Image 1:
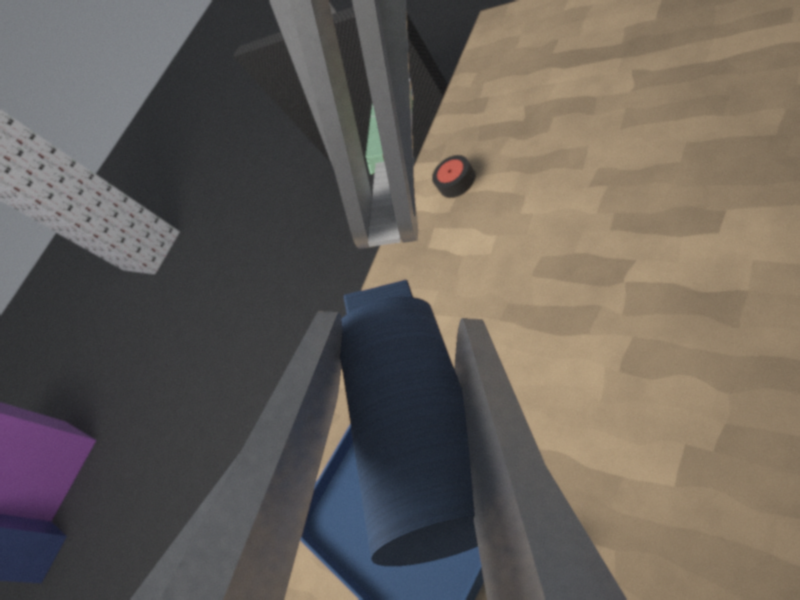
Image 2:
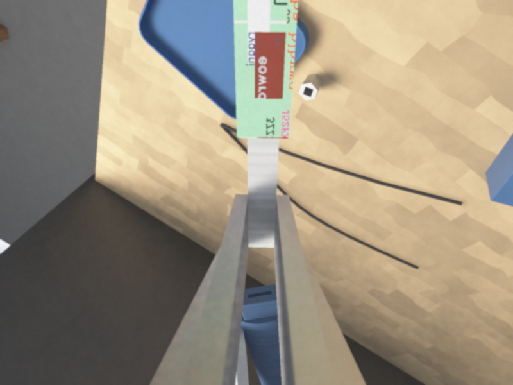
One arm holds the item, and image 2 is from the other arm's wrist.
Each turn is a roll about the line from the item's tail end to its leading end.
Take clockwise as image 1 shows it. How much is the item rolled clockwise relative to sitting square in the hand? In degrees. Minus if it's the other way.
-11
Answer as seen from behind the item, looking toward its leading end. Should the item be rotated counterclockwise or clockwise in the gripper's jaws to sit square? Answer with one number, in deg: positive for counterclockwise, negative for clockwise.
-11
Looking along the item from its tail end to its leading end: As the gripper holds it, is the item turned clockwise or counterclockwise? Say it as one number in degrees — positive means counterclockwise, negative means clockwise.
11
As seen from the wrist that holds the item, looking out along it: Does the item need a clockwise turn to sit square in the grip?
Yes
